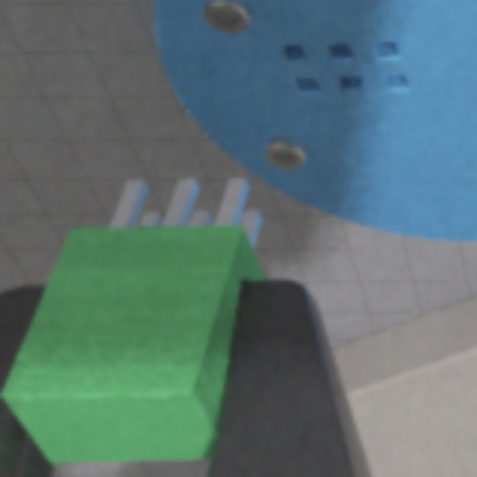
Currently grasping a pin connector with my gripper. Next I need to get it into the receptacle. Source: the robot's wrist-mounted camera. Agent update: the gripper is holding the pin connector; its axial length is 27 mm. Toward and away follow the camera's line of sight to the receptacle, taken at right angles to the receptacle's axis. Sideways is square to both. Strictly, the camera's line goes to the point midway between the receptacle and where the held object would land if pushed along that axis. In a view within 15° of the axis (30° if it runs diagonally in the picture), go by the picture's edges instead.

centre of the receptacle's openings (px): (345, 69)
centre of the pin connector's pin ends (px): (196, 200)
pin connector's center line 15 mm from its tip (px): (155, 320)
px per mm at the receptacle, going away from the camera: 6.1
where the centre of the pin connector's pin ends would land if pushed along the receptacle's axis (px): (235, 73)
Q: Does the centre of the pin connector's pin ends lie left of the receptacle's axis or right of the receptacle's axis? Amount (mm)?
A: 11.1 mm left
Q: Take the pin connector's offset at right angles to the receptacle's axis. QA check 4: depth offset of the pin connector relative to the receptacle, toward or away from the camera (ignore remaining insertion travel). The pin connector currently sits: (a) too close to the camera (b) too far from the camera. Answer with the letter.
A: b
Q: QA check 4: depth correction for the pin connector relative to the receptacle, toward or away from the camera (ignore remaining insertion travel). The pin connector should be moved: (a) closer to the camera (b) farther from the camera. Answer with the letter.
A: a
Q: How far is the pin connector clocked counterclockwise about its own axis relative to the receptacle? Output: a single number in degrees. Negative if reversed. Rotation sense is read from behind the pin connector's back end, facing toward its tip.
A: -1
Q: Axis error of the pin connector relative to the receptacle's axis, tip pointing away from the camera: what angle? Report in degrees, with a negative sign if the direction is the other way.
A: 2
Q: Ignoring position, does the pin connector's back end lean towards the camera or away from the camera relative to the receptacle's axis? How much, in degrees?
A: 2° towards
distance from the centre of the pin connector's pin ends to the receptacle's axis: 12.3 mm
